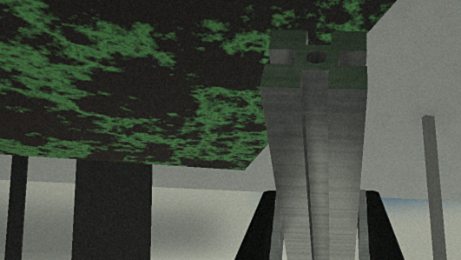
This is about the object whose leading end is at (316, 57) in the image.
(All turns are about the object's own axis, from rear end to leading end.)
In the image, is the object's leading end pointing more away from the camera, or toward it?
Toward
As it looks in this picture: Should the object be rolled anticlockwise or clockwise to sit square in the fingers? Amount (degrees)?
Anticlockwise, 2°
